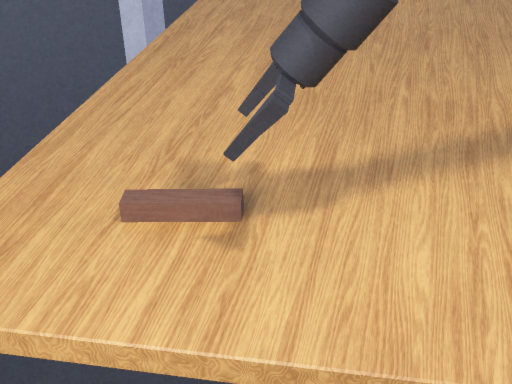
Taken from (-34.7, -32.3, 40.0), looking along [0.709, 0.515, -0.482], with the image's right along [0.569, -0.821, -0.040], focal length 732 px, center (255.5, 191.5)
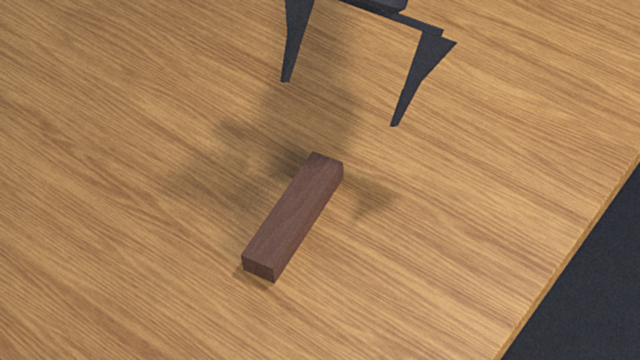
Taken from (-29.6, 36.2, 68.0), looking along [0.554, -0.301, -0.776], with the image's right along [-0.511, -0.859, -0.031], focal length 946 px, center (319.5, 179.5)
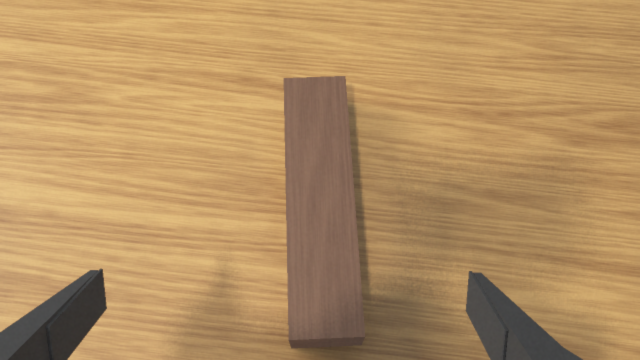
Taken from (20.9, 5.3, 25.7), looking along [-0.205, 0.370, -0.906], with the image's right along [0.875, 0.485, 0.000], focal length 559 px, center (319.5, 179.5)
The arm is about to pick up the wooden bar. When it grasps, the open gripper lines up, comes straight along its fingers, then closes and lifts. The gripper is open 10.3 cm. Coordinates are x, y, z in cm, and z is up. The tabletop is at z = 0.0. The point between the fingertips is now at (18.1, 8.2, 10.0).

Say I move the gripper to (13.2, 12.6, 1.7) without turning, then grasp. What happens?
It's held firmly, and lifts cleanly.

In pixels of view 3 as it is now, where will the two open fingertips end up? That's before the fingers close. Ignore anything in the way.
(140, 200) and (362, 201)

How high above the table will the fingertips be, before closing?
1.7 cm

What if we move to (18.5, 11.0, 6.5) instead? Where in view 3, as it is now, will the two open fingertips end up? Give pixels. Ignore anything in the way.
(195, 249) and (482, 251)

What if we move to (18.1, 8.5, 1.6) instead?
(178, 331) and (422, 333)
